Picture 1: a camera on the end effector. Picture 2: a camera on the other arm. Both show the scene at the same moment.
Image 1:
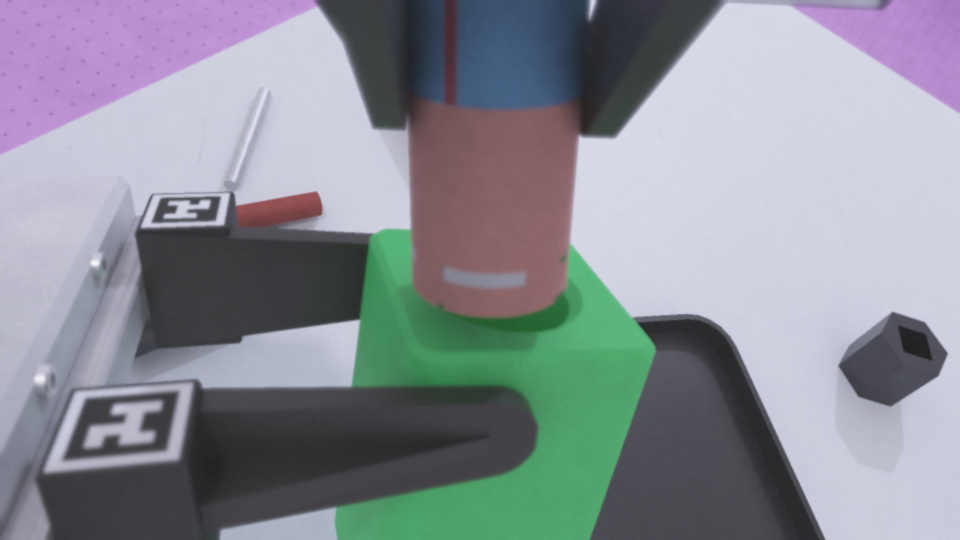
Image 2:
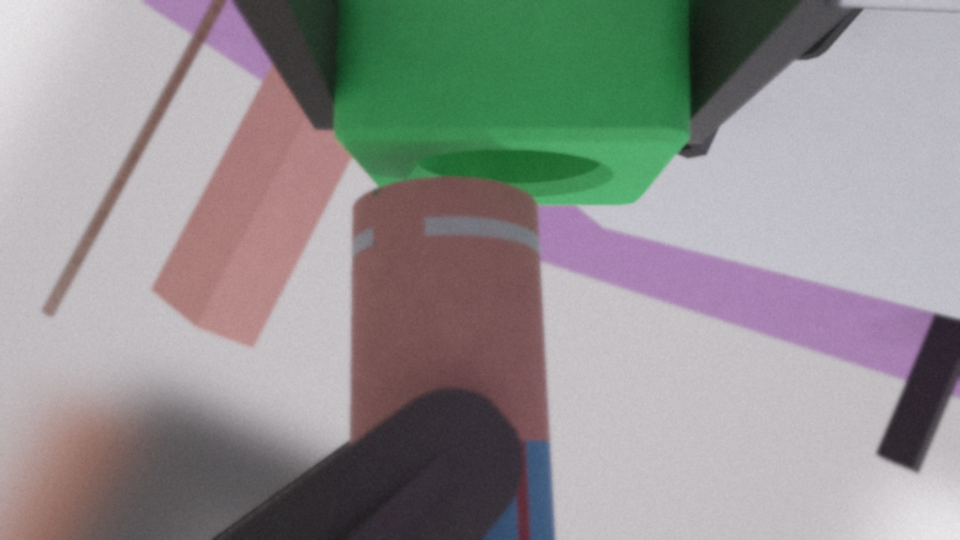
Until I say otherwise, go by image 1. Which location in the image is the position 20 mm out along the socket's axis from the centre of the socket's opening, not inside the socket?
(522, 184)

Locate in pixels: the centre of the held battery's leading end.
(489, 279)

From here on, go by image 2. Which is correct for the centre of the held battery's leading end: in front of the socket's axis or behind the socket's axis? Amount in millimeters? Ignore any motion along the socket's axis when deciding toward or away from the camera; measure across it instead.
5.4 mm in front

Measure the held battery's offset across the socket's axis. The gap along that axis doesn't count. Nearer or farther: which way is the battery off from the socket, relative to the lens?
Nearer

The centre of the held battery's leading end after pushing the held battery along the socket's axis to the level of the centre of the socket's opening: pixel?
(446, 167)

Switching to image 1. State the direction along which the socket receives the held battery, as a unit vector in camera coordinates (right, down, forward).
[-0.19, 0.87, 0.46]

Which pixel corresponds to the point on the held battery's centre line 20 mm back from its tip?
(492, 166)

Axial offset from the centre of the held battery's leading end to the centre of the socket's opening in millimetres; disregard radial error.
6.0 mm

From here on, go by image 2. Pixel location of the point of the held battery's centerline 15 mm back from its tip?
(447, 313)

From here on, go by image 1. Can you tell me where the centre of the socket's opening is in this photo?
(499, 284)

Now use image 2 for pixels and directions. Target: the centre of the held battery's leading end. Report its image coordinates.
(445, 208)

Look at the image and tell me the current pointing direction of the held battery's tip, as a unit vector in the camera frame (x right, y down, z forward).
[-0.04, -0.97, 0.25]

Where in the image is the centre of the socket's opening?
(507, 176)

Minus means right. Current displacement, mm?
8.9 mm

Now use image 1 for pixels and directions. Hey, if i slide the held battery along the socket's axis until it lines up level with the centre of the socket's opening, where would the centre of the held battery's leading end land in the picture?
(482, 309)

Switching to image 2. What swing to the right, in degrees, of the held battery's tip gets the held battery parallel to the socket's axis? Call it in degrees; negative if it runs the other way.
3

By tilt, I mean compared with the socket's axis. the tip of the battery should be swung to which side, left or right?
right

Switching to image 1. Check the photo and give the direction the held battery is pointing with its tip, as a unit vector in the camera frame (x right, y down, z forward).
[-0.03, 0.89, 0.46]

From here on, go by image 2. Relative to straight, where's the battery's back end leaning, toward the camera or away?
It's leaning toward the camera.

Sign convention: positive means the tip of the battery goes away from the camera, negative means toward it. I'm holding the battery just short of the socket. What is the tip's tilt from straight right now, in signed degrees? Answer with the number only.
9
